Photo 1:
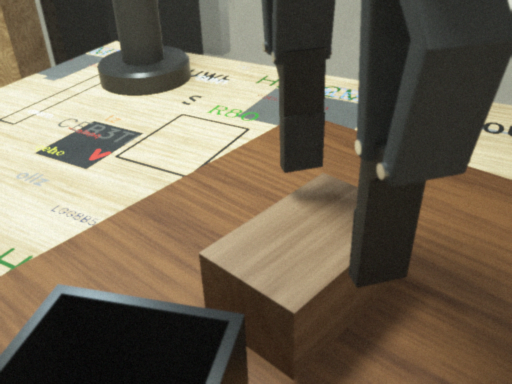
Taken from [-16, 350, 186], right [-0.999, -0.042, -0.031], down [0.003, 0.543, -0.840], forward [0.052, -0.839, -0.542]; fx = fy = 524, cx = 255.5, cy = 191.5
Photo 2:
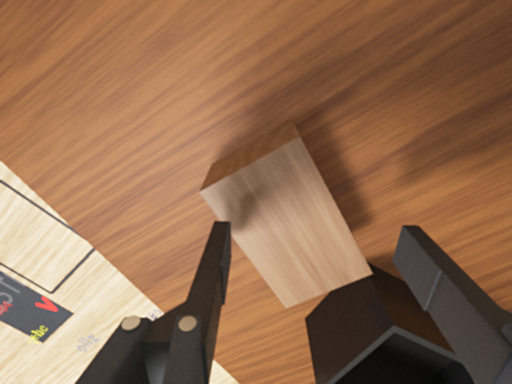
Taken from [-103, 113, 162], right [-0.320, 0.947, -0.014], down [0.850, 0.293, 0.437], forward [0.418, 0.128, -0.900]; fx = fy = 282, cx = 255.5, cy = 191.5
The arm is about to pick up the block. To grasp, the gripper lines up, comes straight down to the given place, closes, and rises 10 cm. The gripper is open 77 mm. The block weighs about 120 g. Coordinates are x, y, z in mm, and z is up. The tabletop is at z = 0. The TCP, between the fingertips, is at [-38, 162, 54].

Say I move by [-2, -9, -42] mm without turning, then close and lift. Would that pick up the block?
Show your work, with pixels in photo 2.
Open fingertips: [223, 191] and [353, 194]
Their height above the table: 11 mm
Way in: a finger hits the block at [217, 215].
Answer: No

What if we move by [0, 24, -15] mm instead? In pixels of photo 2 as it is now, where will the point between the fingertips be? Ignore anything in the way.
[350, 236]

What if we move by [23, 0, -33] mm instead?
[289, 238]

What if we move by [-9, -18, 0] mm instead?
[283, 215]

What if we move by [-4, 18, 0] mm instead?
[353, 245]

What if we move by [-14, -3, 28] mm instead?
[336, 254]

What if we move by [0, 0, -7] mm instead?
[311, 232]

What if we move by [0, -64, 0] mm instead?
[178, 201]
